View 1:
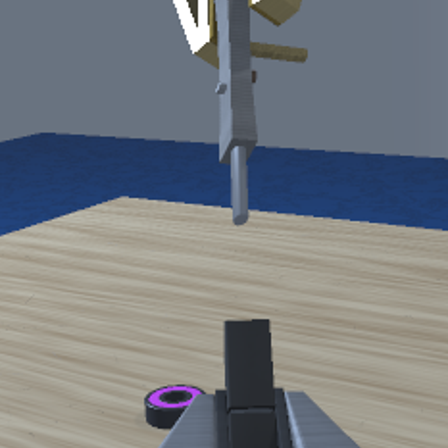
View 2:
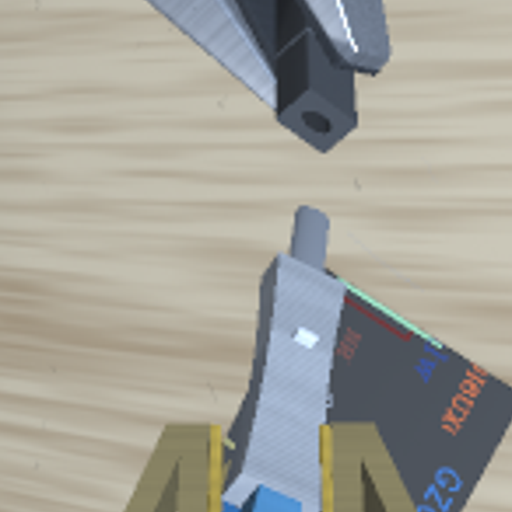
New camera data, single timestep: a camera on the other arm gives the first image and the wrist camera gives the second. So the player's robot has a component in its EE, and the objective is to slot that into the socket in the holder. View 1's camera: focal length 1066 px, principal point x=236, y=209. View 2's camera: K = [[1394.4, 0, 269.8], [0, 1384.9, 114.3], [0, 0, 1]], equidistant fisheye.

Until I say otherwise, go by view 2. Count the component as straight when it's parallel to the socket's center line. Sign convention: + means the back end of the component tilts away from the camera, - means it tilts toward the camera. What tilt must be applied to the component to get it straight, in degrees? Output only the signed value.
+5

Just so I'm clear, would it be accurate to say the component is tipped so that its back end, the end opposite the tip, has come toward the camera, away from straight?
Yes

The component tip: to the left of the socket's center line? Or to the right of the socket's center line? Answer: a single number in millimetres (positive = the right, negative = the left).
-0.7

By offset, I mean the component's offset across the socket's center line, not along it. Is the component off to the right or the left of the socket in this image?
The left
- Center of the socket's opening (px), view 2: x=316, y=122
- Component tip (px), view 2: x=312, y=215
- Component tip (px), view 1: x=240, y=219
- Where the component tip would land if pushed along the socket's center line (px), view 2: x=310, y=117
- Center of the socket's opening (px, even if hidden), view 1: x=246, y=333
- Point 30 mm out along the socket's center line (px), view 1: x=235, y=138
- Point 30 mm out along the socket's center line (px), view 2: x=323, y=323
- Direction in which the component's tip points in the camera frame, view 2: [0.11, -0.53, 0.84]

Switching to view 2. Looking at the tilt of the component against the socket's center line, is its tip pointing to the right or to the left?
Right
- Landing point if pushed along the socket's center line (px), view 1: x=246, y=329
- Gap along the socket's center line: 16.0 mm
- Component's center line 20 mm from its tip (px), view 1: x=235, y=89
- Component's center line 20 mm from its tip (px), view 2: x=293, y=352

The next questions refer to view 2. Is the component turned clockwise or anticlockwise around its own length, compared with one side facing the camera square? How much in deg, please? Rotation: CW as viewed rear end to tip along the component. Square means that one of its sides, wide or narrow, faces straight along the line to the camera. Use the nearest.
Hard to tell from this view: probably between 40° clockwise and 9° clockwise. A closer look or another angle would help.
